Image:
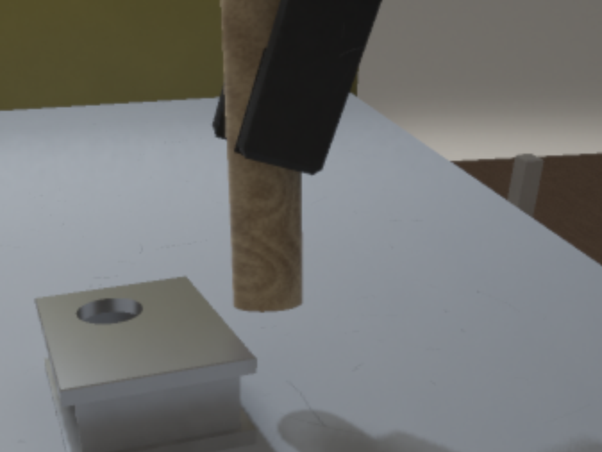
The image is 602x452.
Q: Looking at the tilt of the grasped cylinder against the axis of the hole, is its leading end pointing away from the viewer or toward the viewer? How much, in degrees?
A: toward, 8.8 degrees
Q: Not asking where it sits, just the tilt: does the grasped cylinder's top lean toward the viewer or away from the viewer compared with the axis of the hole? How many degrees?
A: away, 8.8 degrees
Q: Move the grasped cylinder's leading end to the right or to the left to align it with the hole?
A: left
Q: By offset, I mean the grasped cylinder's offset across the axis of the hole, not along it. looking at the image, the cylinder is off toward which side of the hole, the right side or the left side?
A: the right side
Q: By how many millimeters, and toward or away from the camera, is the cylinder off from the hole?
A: 7 mm toward the camera.
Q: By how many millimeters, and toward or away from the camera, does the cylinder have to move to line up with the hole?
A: 7 mm away from the camera.
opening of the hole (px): [109, 310]
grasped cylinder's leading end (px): [267, 303]
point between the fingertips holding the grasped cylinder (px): [260, 153]
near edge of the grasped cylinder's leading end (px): [271, 311]
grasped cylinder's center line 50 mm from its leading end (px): [263, 108]
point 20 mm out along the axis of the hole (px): [102, 242]
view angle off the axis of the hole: 67.6 degrees
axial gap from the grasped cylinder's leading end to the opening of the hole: 3 mm
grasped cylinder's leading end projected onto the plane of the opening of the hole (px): [267, 311]
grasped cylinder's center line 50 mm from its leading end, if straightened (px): [270, 109]
